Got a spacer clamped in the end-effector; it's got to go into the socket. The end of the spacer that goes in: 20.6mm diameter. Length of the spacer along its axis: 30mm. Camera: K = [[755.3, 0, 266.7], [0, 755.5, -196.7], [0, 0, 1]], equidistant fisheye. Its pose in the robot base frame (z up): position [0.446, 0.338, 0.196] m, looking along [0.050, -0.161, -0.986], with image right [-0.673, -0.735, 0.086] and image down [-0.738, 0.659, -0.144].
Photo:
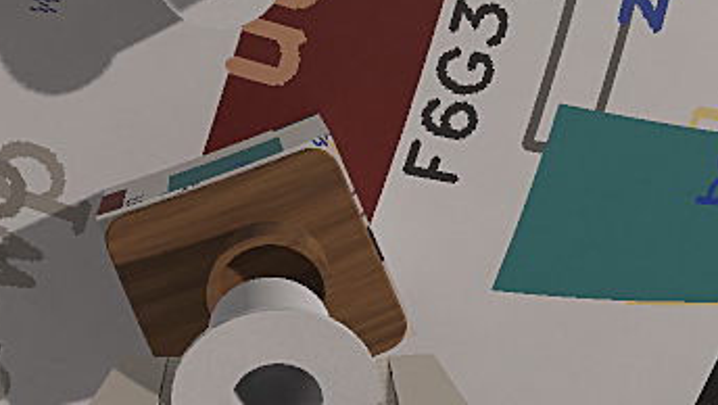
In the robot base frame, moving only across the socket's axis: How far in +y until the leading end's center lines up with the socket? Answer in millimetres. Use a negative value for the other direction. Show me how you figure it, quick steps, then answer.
Move right ≈ 0.0 mm, along [-0.67, -0.74, 0.10]
Move down in the image ≈ -2.0 mm, along [-0.70, 0.67, 0.25]
y: 0.0 × -0.74 + -2.0 × 0.67 = -1.3 mm
Answer: -1.3

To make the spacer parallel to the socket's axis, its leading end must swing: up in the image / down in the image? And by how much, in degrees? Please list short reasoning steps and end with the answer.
Leading end at (269, 331)
30 mm back along its center line: (277, 401)
If it were straight, that would be at (267, 393)
The difference has a component of 7.5 px down in the image
At about 6.37 px/mm, that's 7.5 / 6.37 = 1.2 mm
Its rear end leans asin(1.2 / 30) = 2° that way, so its leading end points up in the image
Answer: 2 degrees down

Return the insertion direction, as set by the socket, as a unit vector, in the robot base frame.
[-0.25, 0.10, -0.96]

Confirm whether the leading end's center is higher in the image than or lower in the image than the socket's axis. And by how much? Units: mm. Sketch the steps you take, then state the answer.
Leading end at (269, 331), socket at (270, 294)
Gap along the axis ≈ 19.5 mm
Pushed straight in, it lands at (270, 303)
Its miss has a component of 9.1 px down in the image
Scale that way ≈ 4.67 px/mm
Offset = 9.1 / 4.67 = 1.9 mm
Answer: 1.9 mm lower

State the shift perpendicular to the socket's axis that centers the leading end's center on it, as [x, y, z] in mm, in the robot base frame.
[1.4, -1.3, -0.5]

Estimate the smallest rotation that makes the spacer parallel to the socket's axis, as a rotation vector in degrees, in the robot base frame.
[0, 3, 0]

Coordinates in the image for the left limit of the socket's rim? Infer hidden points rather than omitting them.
(216, 293)

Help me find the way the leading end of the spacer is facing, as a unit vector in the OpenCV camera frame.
[-0.03, 0.35, 0.94]
